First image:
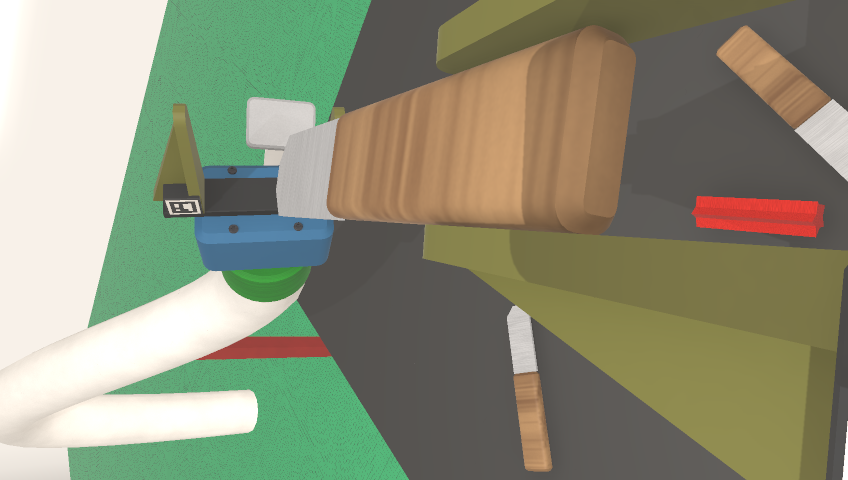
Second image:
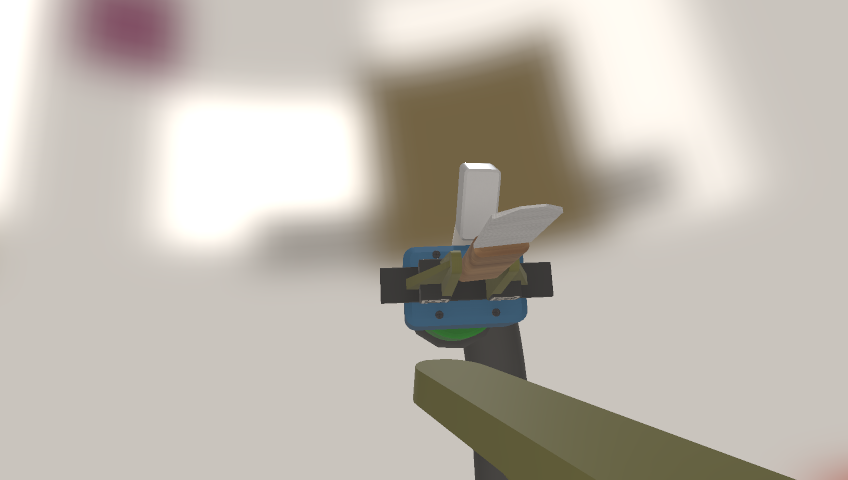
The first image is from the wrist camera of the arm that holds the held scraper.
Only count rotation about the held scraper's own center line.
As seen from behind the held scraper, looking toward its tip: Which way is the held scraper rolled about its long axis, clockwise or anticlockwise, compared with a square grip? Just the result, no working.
Clockwise

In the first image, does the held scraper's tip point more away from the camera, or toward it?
Away
